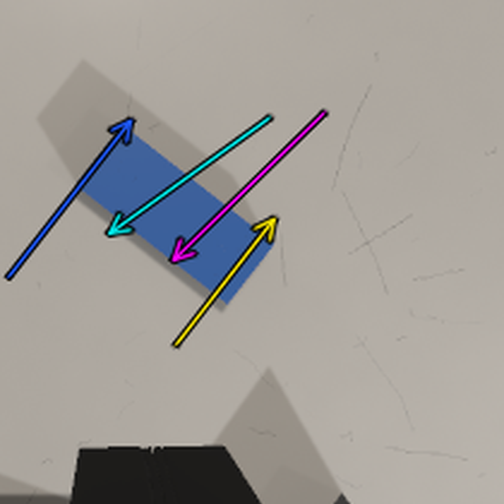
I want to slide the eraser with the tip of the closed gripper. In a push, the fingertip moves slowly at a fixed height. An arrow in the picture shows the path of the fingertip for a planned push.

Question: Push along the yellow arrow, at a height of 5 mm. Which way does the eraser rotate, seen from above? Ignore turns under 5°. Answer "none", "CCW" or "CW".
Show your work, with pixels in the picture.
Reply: The push goes from (176, 344) to (274, 219).
In the picture, it goes mostly up.
The center of mass is at (173, 212).
The push's line passes right of the center of mass.
Pushing up, right of the center of mass, turns it counterclockwise.
Answer: CCW
